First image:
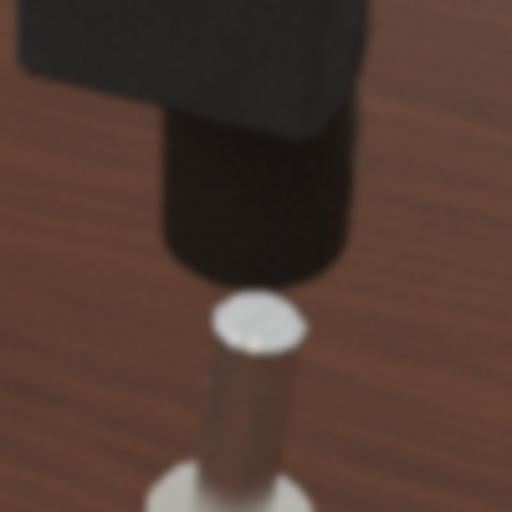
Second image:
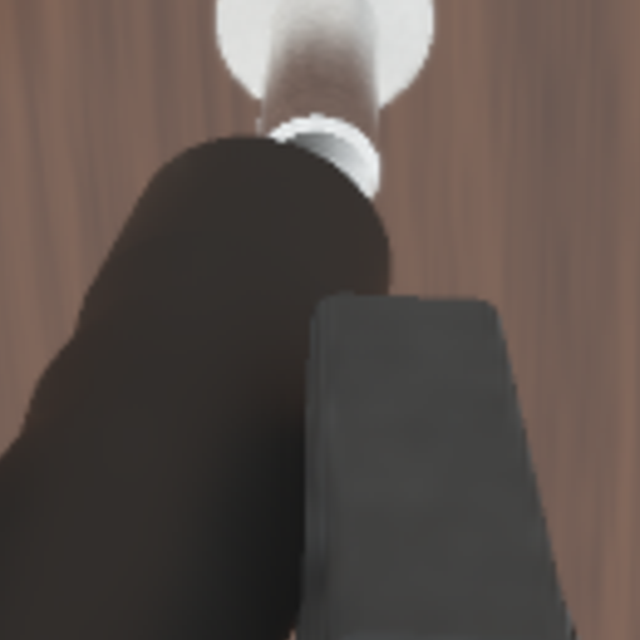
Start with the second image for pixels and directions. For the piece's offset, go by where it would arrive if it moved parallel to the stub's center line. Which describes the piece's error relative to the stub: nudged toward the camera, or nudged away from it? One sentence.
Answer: It's nudged toward the camera.
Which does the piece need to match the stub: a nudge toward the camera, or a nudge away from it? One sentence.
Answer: It needs a nudge away from the camera.
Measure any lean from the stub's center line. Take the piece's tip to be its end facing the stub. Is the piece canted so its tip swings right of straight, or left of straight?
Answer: Right
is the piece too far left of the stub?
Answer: yes
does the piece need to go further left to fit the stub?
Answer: no
